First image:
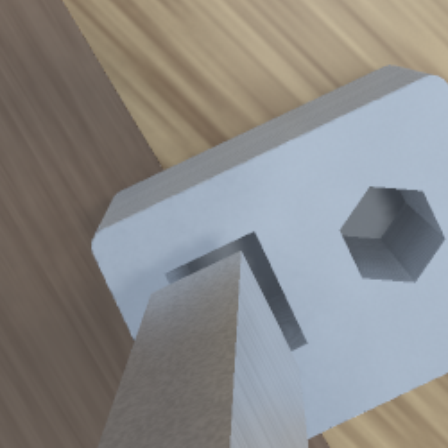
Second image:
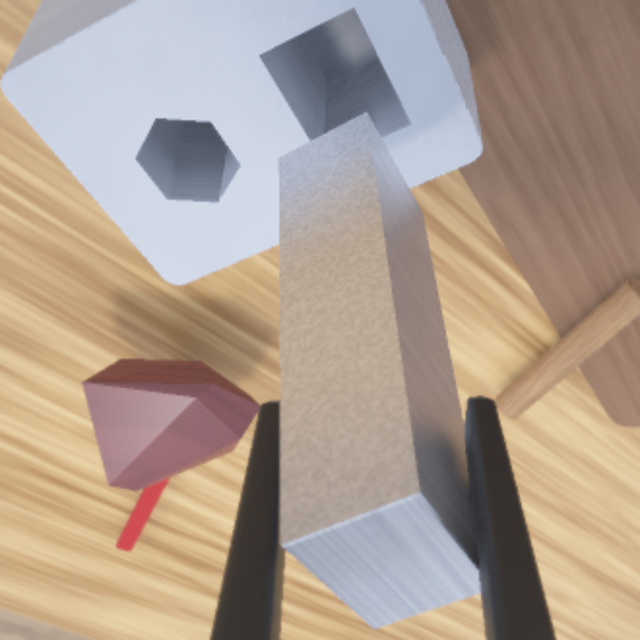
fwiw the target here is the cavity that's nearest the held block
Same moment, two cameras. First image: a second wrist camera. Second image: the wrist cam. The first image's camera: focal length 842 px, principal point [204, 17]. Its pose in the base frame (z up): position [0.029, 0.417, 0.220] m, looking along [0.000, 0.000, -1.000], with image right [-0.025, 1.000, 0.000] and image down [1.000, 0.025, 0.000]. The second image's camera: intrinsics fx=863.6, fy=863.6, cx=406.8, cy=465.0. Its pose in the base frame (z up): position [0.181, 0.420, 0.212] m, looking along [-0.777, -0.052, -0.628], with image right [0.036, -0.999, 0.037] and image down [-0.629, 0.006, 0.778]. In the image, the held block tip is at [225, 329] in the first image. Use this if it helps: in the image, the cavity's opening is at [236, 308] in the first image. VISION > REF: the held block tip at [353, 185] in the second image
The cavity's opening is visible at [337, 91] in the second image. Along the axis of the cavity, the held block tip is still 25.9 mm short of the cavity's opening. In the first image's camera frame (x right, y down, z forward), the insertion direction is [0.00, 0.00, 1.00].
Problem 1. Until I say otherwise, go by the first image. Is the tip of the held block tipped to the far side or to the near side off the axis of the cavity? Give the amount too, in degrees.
near side, 1°
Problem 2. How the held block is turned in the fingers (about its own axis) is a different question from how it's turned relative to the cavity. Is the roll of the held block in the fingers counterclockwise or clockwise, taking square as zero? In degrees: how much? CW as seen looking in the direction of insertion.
counterclockwise, 26°
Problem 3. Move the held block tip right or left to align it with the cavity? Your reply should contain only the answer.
right
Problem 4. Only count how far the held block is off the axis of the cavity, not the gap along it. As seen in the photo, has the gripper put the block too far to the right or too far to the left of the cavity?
It has put it too far to the left.
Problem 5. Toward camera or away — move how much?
5.4 mm away from the camera.
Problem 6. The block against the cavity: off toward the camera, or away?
toward the camera
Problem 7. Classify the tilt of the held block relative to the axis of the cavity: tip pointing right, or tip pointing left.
right
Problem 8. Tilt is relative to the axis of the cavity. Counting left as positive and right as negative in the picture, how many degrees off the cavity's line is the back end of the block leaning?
4°
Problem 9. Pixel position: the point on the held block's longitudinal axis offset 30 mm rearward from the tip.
[217, 410]
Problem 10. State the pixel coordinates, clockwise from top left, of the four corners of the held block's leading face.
[151, 292], [241, 250], [299, 366], [208, 408]
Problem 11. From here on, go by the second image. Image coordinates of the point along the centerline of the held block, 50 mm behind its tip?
[372, 362]
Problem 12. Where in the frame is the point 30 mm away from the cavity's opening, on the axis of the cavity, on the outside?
[335, 173]
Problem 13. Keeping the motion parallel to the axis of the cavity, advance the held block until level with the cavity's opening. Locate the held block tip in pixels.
[353, 114]
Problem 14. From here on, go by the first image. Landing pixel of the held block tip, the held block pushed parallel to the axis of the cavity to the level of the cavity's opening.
[222, 284]
